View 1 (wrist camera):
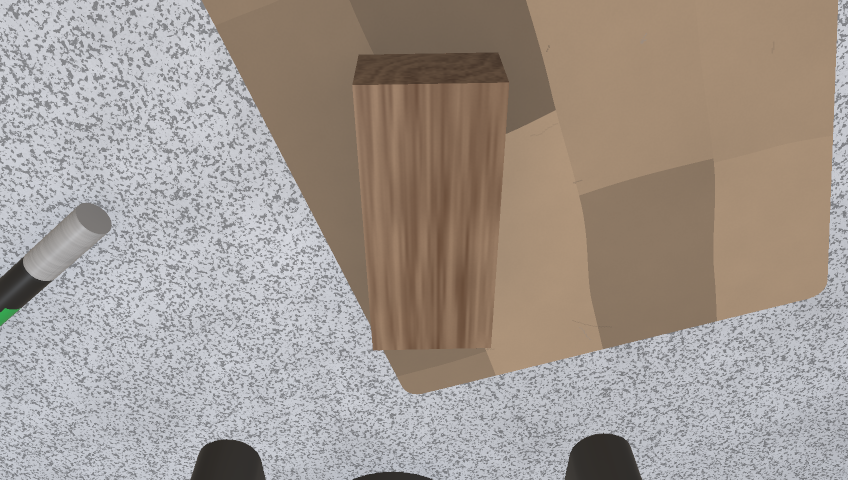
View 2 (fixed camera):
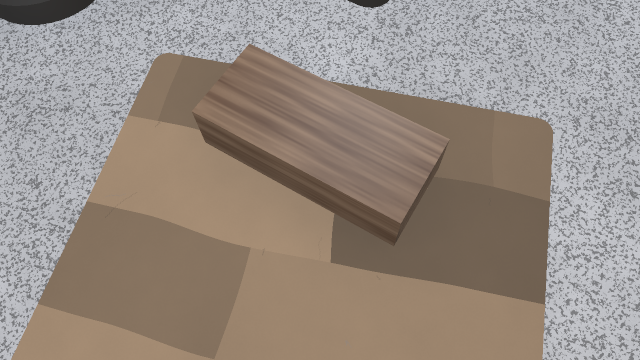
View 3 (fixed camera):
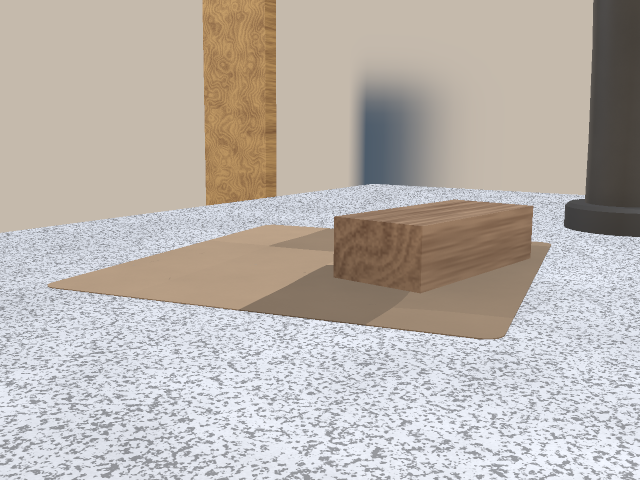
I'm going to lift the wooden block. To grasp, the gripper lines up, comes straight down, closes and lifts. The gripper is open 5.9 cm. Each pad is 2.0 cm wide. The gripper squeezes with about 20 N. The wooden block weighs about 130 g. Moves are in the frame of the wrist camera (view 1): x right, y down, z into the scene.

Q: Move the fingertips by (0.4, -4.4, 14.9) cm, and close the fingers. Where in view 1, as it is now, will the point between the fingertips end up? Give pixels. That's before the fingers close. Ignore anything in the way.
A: (429, 240)

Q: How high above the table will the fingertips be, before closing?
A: 1.6 cm

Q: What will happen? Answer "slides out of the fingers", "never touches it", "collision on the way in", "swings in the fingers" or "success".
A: success

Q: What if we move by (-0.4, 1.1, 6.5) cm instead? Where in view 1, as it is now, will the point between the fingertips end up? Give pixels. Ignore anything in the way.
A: (404, 423)

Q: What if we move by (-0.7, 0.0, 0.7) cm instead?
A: (382, 454)
